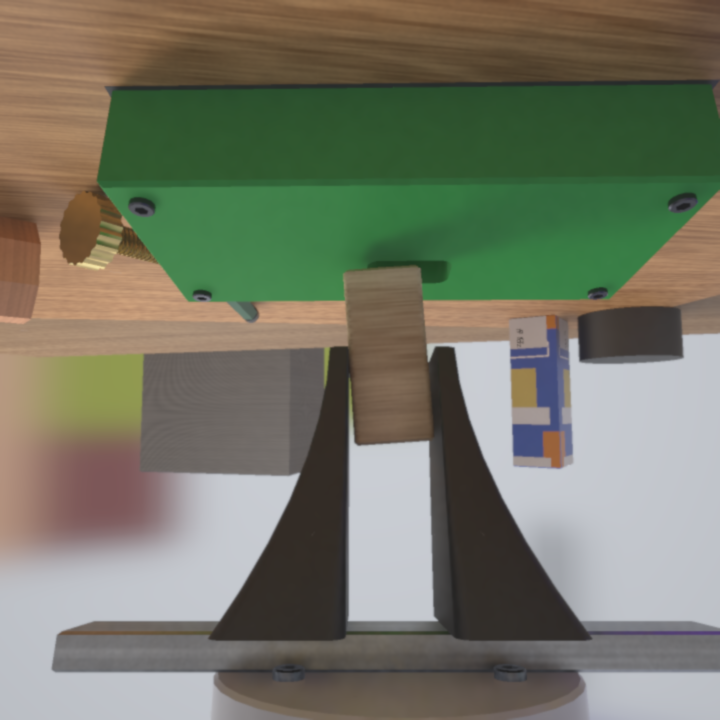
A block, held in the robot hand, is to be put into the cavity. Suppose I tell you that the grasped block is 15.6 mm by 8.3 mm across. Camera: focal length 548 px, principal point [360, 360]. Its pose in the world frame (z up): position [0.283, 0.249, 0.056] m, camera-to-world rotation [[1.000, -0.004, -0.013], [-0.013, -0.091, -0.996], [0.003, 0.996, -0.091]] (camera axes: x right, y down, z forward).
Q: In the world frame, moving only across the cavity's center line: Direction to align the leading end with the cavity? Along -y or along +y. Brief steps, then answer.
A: Move right ≈ 5.8 mm, along [1.00, 0.06, -0.01]
Move farther from the camera ≈ 5.4 mm, along [0.06, -0.97, 0.22]
y: 5.8 × 0.06 + 5.4 × -0.97 = -4.9 mm
Answer: -y
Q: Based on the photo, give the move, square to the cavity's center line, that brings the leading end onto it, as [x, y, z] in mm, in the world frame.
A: [6.1, -4.9, 1.1]
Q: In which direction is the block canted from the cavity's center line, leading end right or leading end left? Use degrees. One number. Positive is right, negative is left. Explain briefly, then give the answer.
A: Leading end at [381, 272]
30 mm back along its center line: [392, 418]
If it were straight, that would be at [383, 415]
The difference has a component of 8.4 px right
At about 5.15 px/mm, that's 8.4 / 5.15 = 1.6 mm
Its tail end leans asin(1.6 / 30) = 3° that way, so its leading end points left
Answer: -3
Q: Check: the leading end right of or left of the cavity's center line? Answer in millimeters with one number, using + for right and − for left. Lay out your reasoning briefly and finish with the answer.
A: Leading end at [381, 272], cavity at [408, 272]
Gap along the axis ≈ 2.6 mm
Pushed straight in, it lands at [380, 261]
Its miss has a component of 27.3 px left
Scale that way ≈ 4.72 px/mm
Offset = 27.3 / 4.72 = 5.8 mm
Answer: -5.8
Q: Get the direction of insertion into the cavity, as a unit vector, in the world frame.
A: [0.00, -0.22, -0.97]
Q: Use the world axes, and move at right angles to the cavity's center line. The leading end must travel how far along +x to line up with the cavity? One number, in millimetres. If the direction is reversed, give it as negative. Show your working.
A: Move right ≈ 5.8 mm, along [1.00, 0.06, -0.01]
Move farther from the camera ≈ 5.4 mm, along [0.06, -0.97, 0.22]
x: 5.8 × 1.0 + 5.4 × 0.06 = 6.1 mm
Answer: +6.1
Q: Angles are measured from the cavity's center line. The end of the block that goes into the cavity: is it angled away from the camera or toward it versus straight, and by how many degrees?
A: Toward the camera, 11°
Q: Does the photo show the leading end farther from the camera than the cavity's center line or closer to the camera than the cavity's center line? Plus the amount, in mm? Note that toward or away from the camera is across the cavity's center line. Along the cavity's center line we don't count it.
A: closer, 5.4 mm
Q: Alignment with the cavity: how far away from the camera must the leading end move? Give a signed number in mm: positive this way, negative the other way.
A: +5.4
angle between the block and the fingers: 11 degrees
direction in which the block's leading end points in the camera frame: [-0.07, -0.99, 0.13]
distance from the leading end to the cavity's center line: 7.9 mm
